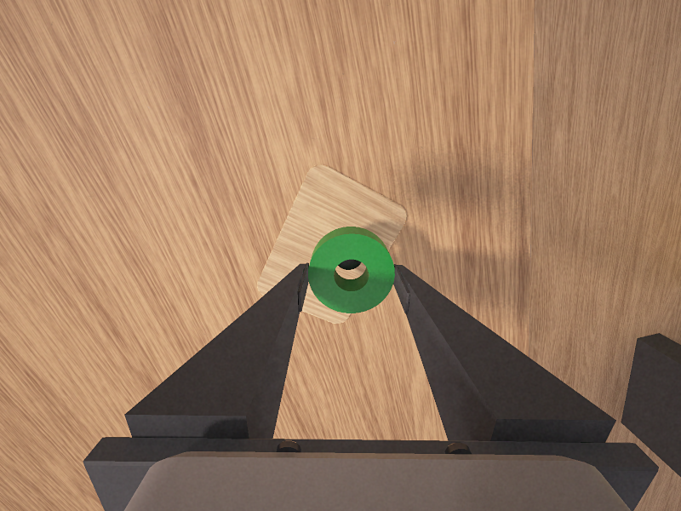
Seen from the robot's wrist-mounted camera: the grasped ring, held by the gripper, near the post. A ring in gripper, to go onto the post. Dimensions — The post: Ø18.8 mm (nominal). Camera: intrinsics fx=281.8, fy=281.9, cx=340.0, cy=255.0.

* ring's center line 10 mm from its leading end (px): (350, 270)
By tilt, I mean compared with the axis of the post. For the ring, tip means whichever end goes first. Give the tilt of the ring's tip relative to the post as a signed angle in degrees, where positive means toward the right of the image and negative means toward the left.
+3.7°
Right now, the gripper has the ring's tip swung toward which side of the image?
Right
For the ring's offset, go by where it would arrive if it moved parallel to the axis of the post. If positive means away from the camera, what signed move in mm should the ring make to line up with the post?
-3.5 mm
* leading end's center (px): (350, 264)
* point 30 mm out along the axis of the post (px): (354, 276)
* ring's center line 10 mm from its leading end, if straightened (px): (352, 271)
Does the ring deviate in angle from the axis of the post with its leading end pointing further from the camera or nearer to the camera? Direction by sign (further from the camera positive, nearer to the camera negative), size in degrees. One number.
2.3
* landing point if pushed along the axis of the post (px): (349, 261)
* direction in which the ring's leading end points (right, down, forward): [0.00, -0.34, 0.94]
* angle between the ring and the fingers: 0.8°
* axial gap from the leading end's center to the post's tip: 5.2 mm
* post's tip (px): (348, 256)
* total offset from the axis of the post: 3.5 mm
